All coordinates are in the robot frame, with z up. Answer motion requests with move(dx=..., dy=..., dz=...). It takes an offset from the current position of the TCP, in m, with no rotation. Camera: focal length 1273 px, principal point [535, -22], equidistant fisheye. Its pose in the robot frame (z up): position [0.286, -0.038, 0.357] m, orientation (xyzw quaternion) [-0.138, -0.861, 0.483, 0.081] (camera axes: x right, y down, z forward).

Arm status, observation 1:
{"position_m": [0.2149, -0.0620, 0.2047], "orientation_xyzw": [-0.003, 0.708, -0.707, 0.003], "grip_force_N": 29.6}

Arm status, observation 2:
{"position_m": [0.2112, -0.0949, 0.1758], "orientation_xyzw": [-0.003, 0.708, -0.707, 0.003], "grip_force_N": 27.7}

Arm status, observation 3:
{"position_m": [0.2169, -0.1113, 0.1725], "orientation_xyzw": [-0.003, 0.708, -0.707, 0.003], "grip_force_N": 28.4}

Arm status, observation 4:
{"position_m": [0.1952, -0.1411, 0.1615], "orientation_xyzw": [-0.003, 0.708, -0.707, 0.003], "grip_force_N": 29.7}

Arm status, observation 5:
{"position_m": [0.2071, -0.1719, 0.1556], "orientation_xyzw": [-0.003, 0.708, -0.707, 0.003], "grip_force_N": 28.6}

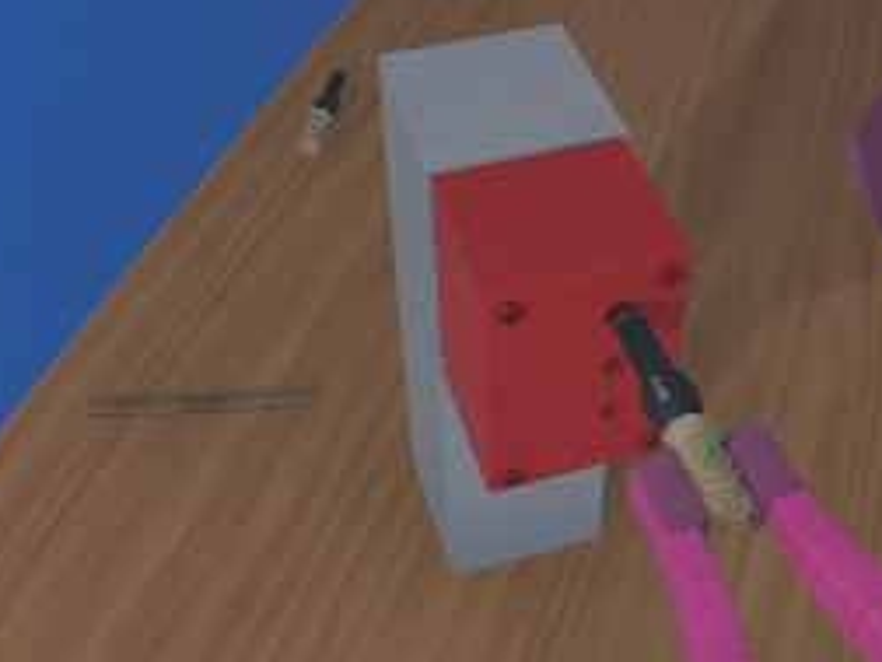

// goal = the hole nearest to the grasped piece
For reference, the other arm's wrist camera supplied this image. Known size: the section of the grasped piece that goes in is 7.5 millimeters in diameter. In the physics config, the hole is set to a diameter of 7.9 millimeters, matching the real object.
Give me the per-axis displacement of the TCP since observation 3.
[-0.0098, -0.0606, -0.0169]
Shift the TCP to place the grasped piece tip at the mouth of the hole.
move(dx=-0.0001, dy=-0.0033, dz=-0.0023)
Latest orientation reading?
[-0.003, 0.708, -0.707, 0.003]
